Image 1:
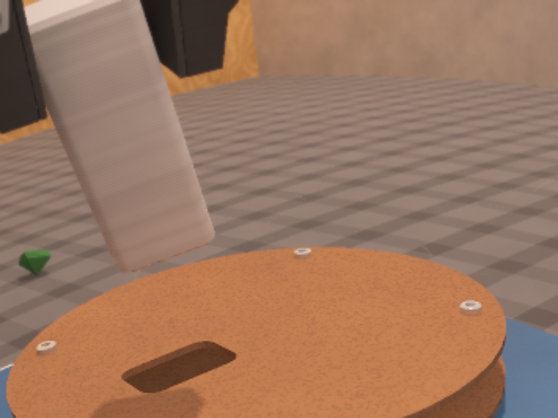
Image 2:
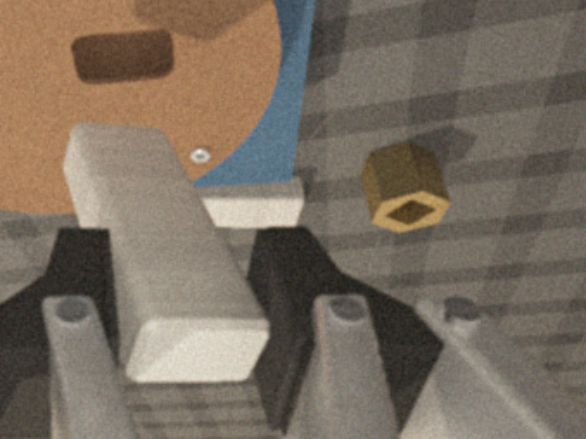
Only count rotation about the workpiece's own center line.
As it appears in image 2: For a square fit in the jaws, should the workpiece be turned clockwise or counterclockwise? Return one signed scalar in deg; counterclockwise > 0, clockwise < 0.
11
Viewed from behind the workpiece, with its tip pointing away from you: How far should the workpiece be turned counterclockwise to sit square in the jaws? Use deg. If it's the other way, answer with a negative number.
11
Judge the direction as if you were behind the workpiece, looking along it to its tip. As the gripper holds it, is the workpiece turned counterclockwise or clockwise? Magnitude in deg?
Clockwise, 11°
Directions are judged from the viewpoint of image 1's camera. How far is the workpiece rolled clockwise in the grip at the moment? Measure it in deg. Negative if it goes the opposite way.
11
